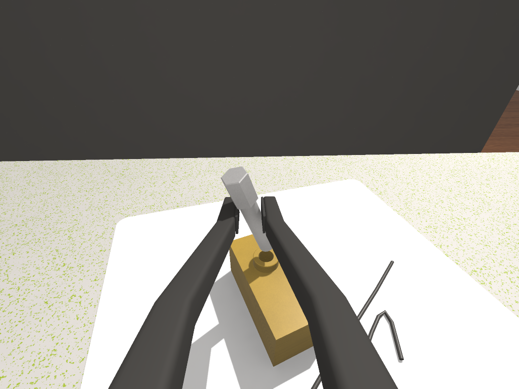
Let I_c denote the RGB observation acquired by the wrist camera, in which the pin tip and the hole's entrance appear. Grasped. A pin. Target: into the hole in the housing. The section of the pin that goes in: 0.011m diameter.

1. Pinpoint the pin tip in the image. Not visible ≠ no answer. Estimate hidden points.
(267, 246)

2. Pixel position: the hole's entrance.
(266, 256)

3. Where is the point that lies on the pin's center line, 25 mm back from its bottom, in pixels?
(257, 225)

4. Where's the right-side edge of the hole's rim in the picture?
(273, 256)

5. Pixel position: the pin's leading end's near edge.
(267, 250)

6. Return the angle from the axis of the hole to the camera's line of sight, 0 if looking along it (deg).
41 degrees

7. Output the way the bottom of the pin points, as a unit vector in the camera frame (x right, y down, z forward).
[0.28, 0.68, 0.68]

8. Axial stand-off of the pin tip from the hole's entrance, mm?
10 mm

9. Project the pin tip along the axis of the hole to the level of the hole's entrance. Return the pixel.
(266, 255)

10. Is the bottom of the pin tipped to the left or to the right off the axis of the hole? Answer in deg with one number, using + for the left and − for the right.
-16

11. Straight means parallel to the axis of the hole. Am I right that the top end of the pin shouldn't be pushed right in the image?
No

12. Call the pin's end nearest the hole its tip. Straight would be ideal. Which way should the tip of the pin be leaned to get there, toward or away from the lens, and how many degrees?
Toward the lens, 10°

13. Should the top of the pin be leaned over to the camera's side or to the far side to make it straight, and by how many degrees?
To the far side, 10 degrees.
